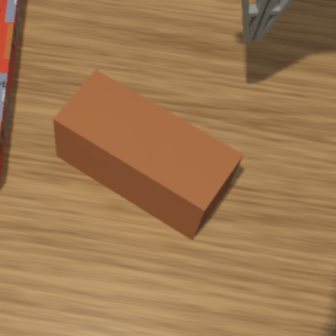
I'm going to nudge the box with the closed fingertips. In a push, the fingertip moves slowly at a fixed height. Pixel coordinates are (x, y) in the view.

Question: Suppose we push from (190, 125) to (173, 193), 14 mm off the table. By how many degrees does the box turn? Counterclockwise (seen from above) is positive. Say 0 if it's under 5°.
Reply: -38
